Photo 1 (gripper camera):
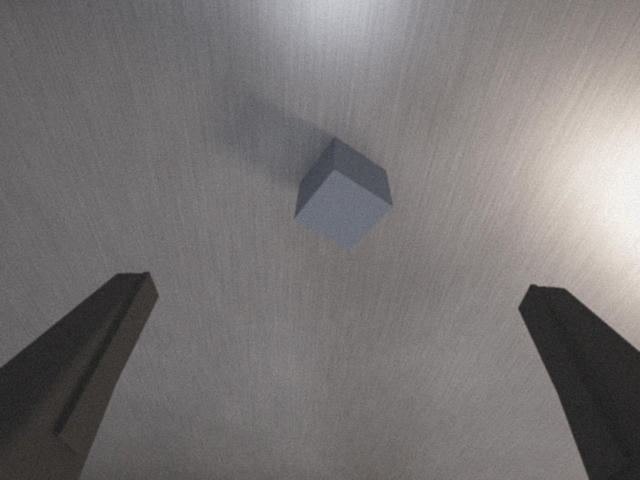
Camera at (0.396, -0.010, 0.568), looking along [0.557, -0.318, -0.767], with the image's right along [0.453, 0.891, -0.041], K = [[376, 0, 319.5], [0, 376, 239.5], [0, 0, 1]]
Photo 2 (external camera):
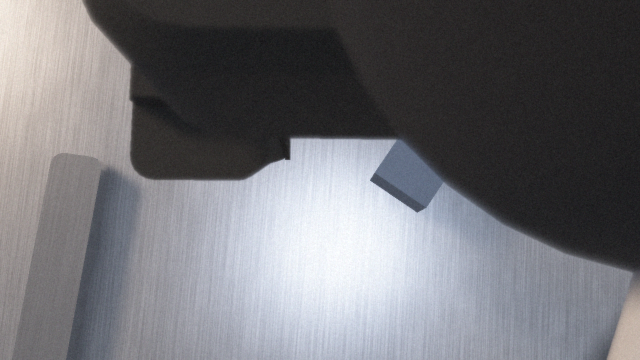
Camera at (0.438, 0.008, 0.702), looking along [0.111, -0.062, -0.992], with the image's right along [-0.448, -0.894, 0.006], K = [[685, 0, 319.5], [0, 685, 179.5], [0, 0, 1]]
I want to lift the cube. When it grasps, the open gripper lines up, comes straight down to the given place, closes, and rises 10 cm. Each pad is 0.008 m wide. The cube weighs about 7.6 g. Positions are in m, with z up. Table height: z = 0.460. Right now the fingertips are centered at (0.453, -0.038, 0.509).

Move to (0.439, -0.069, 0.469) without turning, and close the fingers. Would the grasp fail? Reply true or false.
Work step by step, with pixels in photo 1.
Open fingertips: (99, 190) and (362, 197)
Their height above the table: 0.009 m
Way in: a finger hits the cube at (370, 208).
Answer: true

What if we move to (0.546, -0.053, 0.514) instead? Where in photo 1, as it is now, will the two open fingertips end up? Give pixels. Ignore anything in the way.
(294, 462) and (523, 473)

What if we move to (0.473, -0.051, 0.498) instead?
(183, 309) and (470, 319)

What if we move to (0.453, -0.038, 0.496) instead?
(175, 245) and (502, 255)

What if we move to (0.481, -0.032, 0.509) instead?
(242, 343) and (560, 355)
